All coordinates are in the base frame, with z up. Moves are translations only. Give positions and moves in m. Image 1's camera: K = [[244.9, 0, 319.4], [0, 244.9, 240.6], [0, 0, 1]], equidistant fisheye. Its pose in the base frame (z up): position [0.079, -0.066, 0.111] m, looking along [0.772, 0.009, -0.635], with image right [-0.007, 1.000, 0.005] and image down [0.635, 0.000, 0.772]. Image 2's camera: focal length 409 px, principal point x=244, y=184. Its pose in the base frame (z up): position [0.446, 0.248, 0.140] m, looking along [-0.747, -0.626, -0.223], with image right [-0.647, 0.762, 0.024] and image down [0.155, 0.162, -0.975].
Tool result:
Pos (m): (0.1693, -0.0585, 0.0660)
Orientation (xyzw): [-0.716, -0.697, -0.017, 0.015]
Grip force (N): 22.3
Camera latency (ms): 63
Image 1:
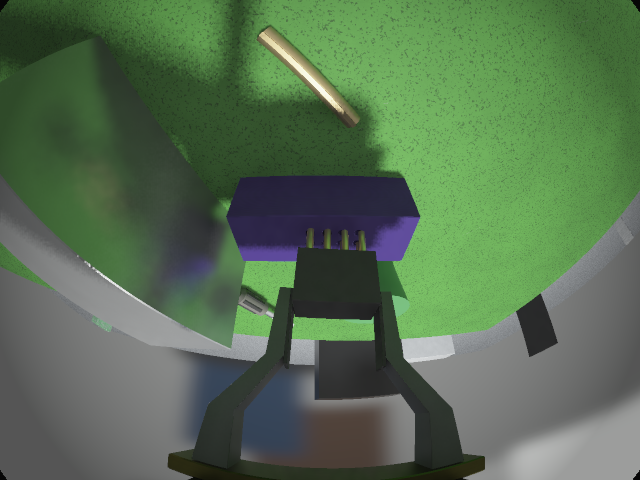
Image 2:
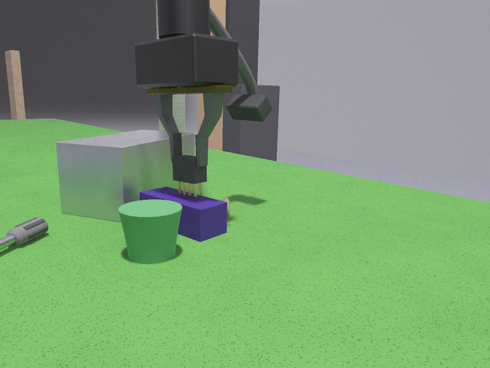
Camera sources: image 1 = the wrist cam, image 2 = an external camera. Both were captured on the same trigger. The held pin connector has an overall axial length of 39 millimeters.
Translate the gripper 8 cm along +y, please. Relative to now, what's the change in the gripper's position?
(0.0000, 0.0800, 0.0000)
